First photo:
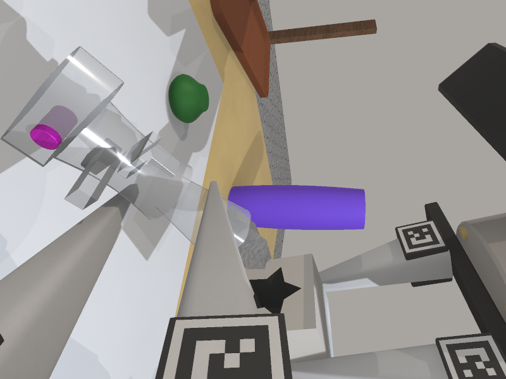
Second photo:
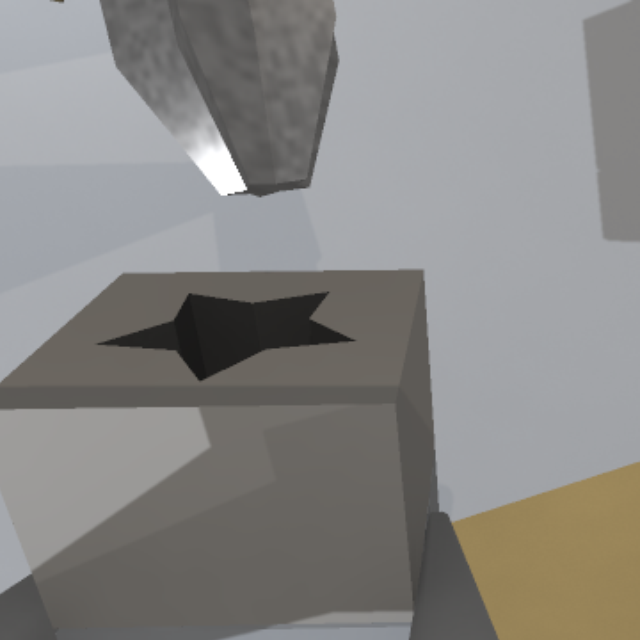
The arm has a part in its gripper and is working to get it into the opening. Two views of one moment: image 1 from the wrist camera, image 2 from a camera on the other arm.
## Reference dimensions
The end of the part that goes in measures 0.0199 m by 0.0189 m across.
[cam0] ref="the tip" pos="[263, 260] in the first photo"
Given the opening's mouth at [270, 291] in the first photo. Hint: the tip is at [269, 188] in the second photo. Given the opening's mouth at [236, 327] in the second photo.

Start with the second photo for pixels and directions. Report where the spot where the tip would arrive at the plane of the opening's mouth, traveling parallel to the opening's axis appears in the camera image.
[291, 329]
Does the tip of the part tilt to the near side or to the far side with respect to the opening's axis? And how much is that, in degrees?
21° to the near side
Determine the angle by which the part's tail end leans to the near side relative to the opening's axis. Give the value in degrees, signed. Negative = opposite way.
-21
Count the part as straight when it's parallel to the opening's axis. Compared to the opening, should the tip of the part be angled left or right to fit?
Left.
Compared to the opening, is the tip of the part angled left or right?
Right.
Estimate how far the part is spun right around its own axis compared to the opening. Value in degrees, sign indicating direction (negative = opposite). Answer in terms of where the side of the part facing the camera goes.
-8
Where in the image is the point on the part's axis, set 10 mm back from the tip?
[243, 67]
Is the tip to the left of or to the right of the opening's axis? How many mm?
5.2 mm right
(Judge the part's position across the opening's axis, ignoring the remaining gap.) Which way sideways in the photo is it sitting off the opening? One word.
right
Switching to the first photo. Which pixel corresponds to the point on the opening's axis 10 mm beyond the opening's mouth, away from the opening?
[263, 276]
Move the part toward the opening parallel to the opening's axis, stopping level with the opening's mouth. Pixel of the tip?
[272, 280]
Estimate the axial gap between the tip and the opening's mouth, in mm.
13.1
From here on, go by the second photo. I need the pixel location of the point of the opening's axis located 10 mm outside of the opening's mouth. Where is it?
[216, 223]
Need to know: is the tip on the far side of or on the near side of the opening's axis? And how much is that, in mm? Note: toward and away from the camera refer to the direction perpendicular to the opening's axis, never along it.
2.1 mm to the near side
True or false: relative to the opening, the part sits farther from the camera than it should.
False
